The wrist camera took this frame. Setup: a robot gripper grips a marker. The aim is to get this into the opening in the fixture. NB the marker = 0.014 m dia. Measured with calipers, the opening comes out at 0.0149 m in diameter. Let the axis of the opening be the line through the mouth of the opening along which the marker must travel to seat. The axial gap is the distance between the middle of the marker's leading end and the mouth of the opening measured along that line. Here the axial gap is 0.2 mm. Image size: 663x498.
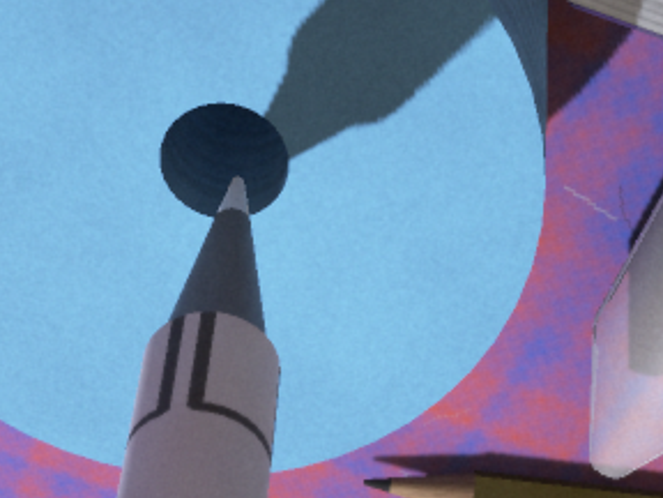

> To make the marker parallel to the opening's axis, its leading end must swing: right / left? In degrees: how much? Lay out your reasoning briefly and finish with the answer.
Leading end at [238, 182]
30 mm back along its center line: [214, 349]
If it were straight, that would be at [199, 348]
The difference has a component of 14.4 px right
At about 9.74 px/mm, that's 14.4 / 9.74 = 1.5 mm
Its back end leans asin(1.5 / 30) = 3° that way, so its leading end points left
=> 3° right
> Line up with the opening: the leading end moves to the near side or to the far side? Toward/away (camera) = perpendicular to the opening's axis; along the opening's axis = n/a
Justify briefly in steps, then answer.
Leading end at [238, 182], opening at [223, 163]
Gap along the axis ≈ 0.2 mm
Pushed straight in, it lands at [238, 181]
Its miss has a component of 14.3 px to the far side
Scale that way ≈ 7.66 px/mm
Offset = 14.3 / 7.66 = 1.9 mm
=> near side
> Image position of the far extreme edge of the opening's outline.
[211, 217]
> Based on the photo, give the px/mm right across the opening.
8.8
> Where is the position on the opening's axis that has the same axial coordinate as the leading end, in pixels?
[223, 163]
